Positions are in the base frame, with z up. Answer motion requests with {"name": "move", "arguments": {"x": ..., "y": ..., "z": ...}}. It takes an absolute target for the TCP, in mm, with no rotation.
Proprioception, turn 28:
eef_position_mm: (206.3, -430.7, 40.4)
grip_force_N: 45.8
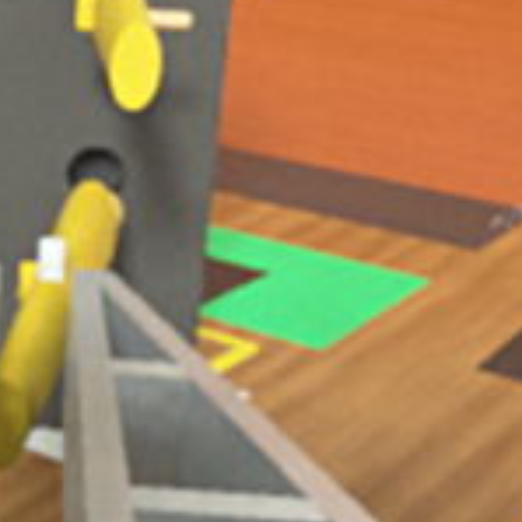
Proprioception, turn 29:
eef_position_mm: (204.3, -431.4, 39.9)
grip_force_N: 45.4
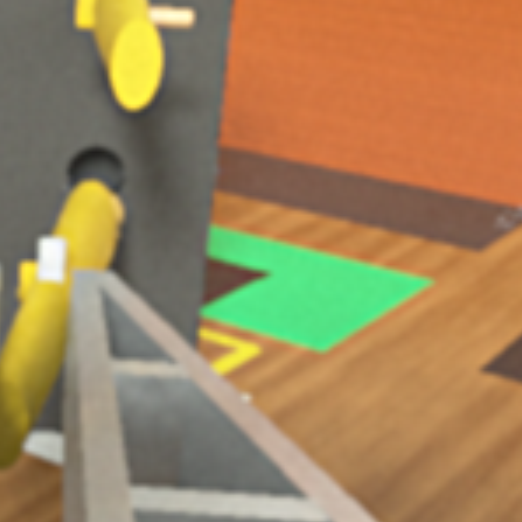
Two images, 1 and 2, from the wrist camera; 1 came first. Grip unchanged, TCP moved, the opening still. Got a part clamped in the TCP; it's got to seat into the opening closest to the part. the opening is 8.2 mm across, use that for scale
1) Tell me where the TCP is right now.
(204.3, -431.4, 39.9)
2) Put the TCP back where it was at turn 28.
{"name": "move", "arguments": {"x": 206.3, "y": -430.7, "z": 40.4}}
